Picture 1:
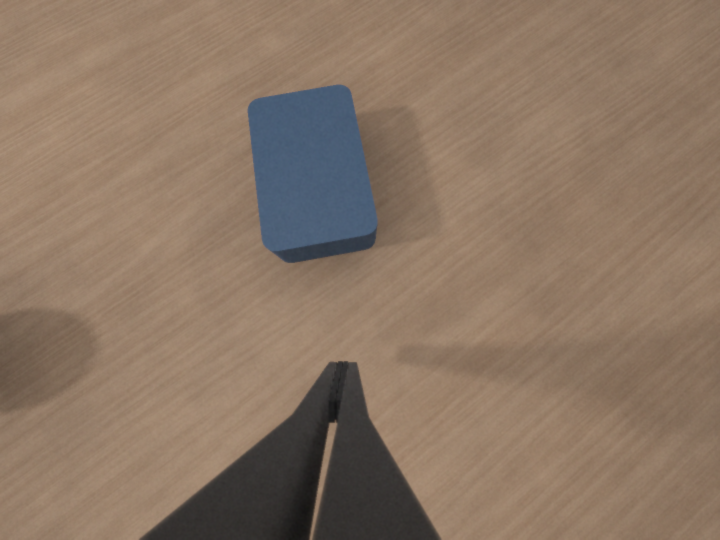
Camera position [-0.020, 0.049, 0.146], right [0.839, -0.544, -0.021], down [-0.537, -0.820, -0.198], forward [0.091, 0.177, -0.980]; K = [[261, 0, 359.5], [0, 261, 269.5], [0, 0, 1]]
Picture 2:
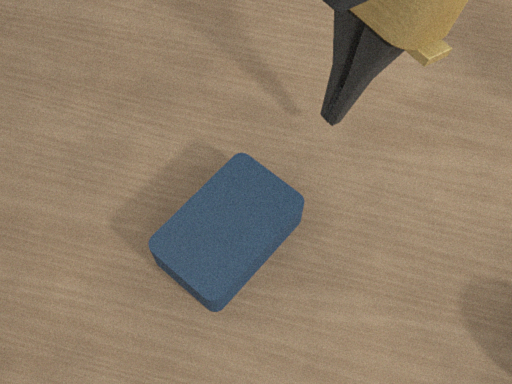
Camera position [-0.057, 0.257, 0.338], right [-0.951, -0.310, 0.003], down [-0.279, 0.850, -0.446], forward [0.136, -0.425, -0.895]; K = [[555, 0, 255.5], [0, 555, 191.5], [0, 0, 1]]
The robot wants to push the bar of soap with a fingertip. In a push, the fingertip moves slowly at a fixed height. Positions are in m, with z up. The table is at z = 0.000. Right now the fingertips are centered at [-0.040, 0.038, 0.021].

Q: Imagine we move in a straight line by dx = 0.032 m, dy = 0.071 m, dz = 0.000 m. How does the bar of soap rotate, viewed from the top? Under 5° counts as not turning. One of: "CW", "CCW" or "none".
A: none
